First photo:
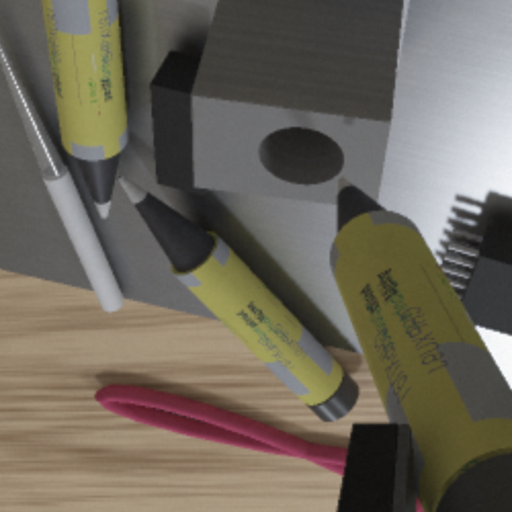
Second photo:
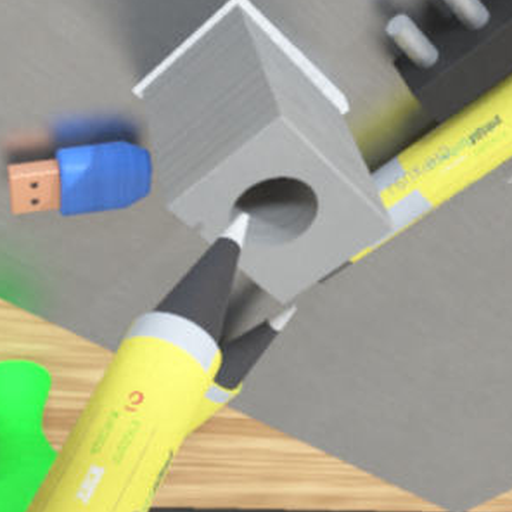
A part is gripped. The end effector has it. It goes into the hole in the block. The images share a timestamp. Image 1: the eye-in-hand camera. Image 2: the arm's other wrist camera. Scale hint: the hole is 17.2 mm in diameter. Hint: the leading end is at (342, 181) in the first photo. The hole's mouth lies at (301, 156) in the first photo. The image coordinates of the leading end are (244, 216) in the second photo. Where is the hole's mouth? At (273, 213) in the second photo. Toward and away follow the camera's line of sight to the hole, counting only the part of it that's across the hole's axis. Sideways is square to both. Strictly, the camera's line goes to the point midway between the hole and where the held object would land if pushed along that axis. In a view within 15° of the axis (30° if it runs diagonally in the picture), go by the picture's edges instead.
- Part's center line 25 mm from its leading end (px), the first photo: (367, 234)
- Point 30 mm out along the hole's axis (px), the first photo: (280, 277)
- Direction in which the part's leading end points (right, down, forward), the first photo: [-0.32, -0.35, 0.88]
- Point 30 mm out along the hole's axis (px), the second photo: (307, 316)
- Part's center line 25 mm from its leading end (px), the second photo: (193, 311)
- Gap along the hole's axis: 7 mm
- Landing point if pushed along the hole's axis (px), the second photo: (237, 195)
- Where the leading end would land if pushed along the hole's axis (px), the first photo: (345, 155)
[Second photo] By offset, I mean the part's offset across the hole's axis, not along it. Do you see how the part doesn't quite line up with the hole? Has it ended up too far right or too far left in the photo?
It's ended up too far left.
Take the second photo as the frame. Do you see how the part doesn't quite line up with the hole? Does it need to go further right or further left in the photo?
It needs to go further right.
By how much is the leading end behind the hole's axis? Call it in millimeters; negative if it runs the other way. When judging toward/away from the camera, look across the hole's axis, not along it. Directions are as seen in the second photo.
-7
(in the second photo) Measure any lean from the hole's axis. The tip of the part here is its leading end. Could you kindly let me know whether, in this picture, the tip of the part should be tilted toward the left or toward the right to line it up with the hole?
The tip should be tilted toward the left.
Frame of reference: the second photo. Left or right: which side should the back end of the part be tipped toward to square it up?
Right
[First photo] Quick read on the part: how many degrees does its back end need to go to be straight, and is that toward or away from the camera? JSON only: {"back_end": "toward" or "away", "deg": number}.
{"back_end": "away", "deg": 28}
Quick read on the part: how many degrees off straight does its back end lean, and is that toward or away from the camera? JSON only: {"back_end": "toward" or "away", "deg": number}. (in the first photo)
{"back_end": "toward", "deg": 28}
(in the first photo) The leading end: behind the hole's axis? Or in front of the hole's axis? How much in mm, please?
2 mm in front
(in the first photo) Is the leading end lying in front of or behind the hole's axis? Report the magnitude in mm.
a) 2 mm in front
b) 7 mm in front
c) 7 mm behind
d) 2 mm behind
a
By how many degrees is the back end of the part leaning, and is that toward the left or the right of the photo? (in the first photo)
13°, toward the right.
